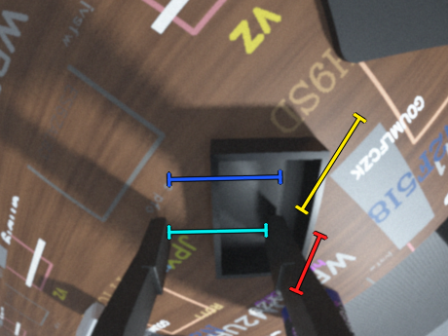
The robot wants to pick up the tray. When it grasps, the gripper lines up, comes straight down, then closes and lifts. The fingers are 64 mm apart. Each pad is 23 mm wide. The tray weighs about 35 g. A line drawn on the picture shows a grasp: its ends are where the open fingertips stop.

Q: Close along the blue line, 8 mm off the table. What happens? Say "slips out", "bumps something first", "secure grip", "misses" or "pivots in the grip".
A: secure grip
